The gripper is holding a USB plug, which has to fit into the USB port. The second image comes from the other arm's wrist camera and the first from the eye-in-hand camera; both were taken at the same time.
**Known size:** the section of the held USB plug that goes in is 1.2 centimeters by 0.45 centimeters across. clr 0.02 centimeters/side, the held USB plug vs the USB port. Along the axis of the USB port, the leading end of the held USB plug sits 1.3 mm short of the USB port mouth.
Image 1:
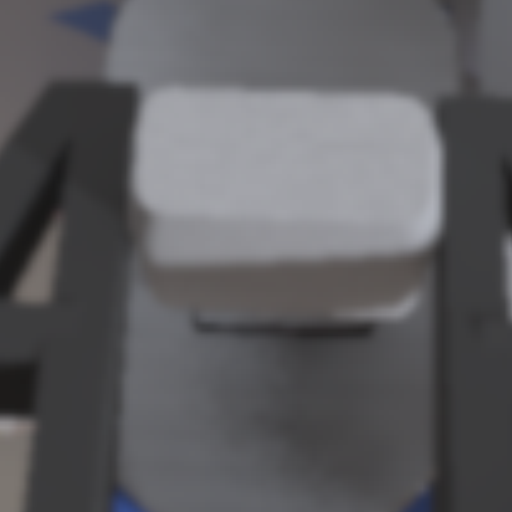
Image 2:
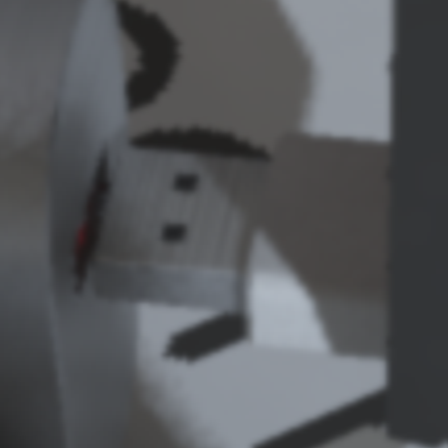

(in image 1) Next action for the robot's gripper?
It's lined up and straight, so push it straight in.
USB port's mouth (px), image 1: (284, 298)
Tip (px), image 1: (284, 296)
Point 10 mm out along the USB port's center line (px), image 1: (284, 267)
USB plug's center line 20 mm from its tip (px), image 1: (284, 227)
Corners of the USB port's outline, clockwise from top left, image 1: (199, 262), (371, 268), (370, 334), (196, 328)
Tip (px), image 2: (107, 222)
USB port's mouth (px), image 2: (91, 221)
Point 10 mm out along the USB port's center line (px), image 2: (220, 234)
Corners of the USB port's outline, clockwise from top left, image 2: (104, 140), (108, 186), (78, 302), (72, 257)
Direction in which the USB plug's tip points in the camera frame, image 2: [-0.99, -0.12, 0.10]
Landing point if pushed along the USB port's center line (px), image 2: (91, 220)
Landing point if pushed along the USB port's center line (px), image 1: (284, 299)
